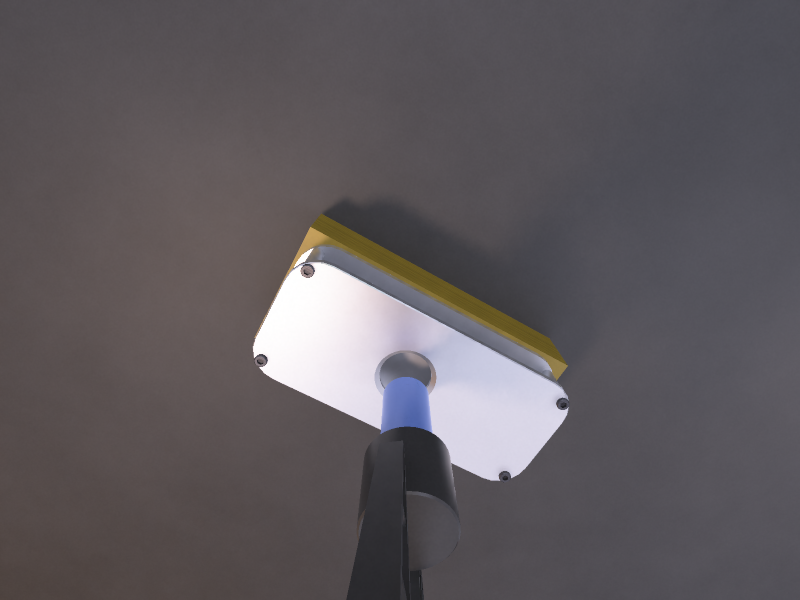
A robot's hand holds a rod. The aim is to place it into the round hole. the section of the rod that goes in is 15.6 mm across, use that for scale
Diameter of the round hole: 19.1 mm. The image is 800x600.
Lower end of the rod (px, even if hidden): [405, 393]
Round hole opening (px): [405, 378]
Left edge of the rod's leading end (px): [388, 394]
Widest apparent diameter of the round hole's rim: 52 px
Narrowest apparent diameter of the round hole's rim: 46 px
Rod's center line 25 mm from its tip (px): [406, 439]
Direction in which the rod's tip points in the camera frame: [0.00, -0.35, 0.94]
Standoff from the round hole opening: 0.0107 m
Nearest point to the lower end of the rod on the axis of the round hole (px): [405, 393]
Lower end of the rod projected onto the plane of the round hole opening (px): [405, 378]
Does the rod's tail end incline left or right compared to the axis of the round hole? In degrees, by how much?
0 degrees
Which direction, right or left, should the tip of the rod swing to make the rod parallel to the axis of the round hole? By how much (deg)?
0 degrees
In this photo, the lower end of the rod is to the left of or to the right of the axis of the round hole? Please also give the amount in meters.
0.0000 m
